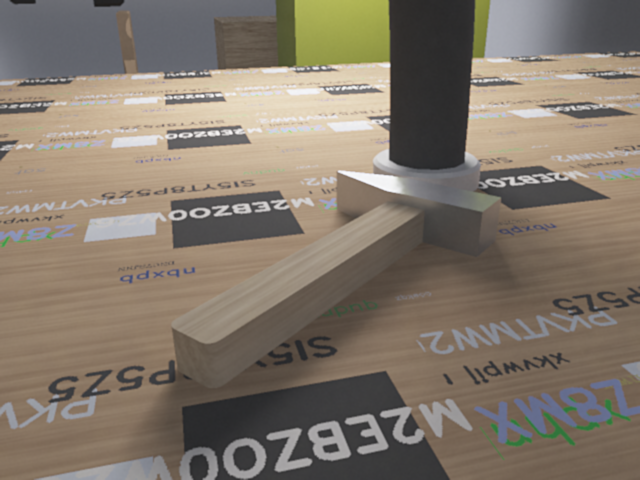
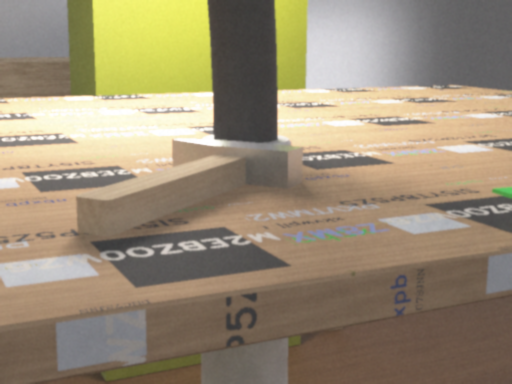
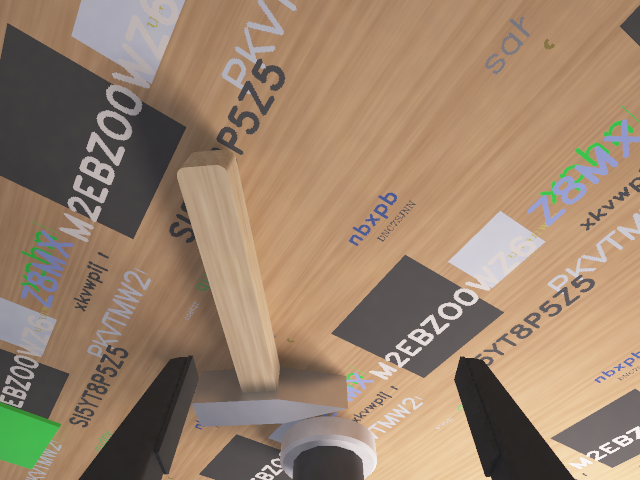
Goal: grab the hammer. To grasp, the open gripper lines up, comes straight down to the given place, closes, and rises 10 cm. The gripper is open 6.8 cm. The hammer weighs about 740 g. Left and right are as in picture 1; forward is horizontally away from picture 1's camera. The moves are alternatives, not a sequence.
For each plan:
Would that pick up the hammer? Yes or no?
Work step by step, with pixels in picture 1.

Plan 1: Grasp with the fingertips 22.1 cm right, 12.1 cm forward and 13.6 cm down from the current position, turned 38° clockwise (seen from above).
Open fingertips: (470, 191) and (515, 225)
Their height above the table: 1.3 cm
Way in: clear.
Between the pads: nothing. They close 0.3 cm to the side of it.
Answer: No

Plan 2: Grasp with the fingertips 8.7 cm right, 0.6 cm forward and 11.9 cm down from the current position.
Open fingertips: (244, 243) and (342, 283)
Their height above the table: 3.0 cm
Way in: clear.
Between the pads: nothing. They close 0.7 cm short of it.
Answer: No

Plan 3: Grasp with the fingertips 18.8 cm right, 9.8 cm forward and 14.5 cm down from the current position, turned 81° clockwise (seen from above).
Open fingertips: (429, 252) and (467, 217)
Their height above the table: 0.4 cm
Way in: clear.
The fingers overlap it by 2.7 cm from their tips.
Width at the pads: 3.0 cm
Once gripped, the pads press on it head-on.
Weight: about 740 g
Center of mass: (414, 215), 2.4 cm horizontally from the middle of where it's gripped
The pads can hold that.
Answer: Yes
